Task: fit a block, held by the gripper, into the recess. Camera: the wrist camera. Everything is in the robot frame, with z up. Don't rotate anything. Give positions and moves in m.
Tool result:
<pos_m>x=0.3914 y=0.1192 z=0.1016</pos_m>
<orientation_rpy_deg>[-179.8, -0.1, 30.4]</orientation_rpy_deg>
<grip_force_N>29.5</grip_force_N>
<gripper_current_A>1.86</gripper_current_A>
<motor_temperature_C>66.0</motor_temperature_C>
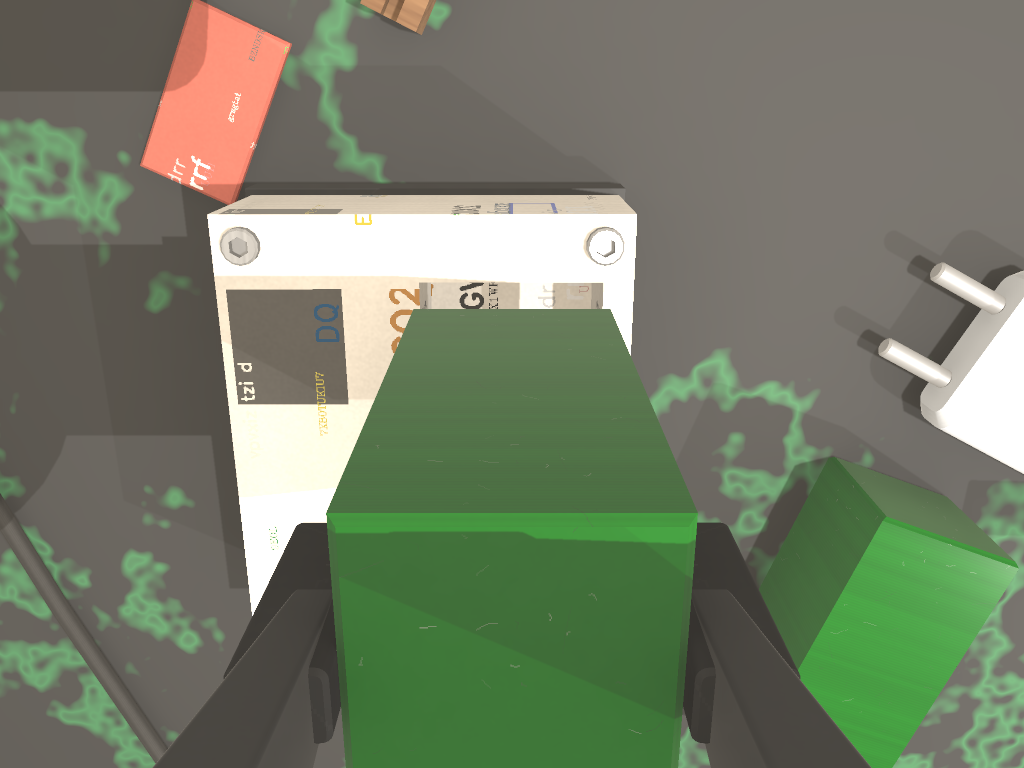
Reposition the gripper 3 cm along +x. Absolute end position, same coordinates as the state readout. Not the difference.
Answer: x=0.4214 y=0.1192 z=0.1016
